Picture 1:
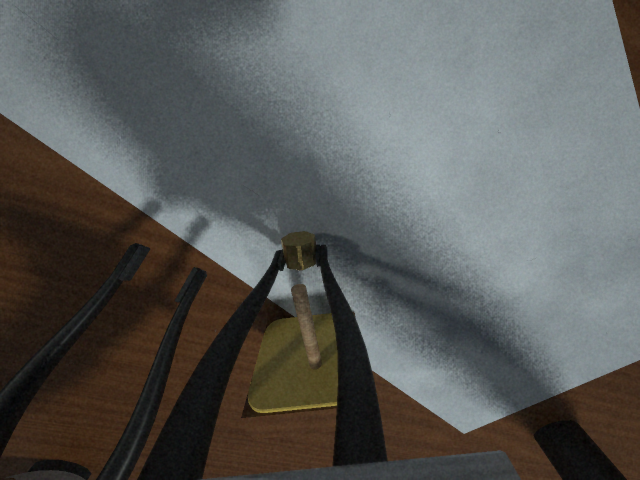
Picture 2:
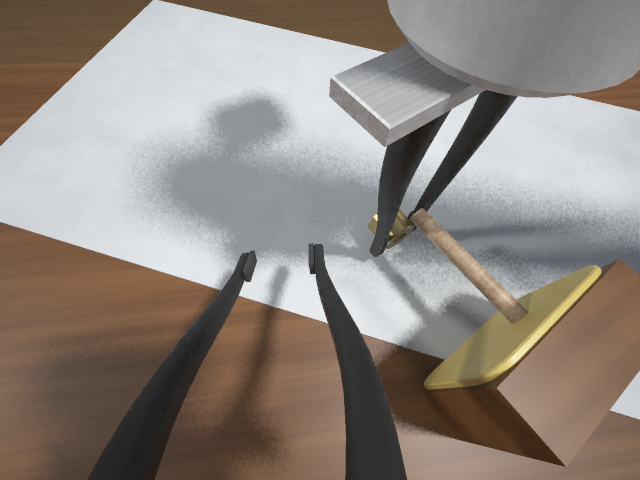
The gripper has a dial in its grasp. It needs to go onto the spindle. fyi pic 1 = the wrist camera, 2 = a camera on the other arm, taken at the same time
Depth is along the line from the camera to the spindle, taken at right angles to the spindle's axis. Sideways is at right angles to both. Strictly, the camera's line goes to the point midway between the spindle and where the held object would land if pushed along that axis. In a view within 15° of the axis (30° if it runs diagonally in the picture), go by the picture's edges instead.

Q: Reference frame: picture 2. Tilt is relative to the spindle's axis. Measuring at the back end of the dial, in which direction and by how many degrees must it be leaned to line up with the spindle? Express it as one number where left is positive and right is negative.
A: +3°
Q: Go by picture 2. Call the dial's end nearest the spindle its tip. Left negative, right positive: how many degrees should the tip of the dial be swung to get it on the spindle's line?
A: 3°
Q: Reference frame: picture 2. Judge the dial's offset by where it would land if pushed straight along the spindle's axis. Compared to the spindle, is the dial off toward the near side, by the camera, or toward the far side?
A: Toward the far side, 21.7 mm.
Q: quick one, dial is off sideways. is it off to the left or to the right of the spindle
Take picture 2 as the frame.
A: to the left
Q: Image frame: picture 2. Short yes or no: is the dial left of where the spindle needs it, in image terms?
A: Yes
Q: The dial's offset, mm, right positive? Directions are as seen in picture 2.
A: -14.5 mm
